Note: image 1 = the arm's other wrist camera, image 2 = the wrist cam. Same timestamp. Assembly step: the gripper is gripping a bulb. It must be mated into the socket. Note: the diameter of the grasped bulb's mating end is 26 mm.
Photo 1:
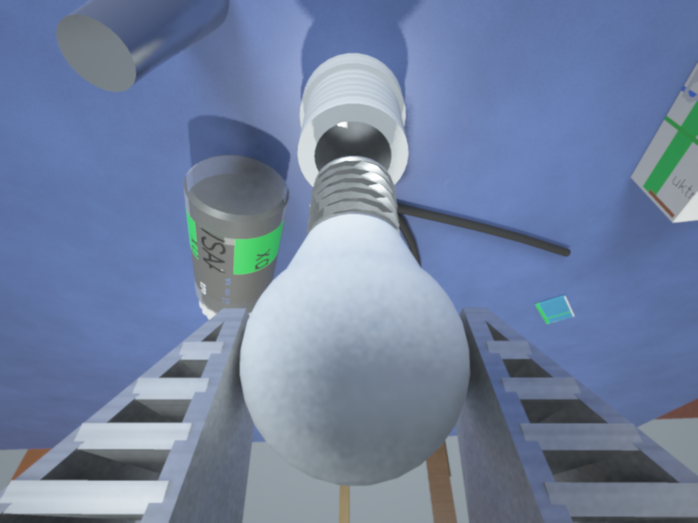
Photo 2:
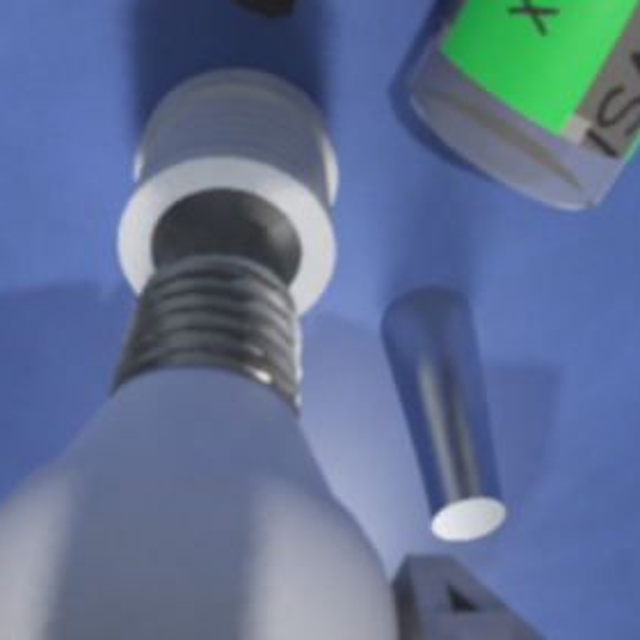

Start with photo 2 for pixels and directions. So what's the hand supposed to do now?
It's lined up and straight, so guide it straight in.
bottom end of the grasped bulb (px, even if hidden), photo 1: [353, 189]
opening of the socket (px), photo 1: [352, 158]
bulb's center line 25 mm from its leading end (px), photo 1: [353, 248]
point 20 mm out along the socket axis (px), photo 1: [353, 195]
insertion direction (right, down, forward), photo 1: [0.00, -0.77, 0.64]
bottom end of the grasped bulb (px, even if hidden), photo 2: [217, 315]
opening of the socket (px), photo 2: [225, 254]
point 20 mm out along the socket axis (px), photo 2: [215, 327]
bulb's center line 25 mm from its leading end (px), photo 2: [201, 434]
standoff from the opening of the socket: 17.2 mm
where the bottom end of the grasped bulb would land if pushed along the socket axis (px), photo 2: [225, 253]
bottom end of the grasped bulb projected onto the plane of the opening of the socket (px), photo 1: [353, 159]
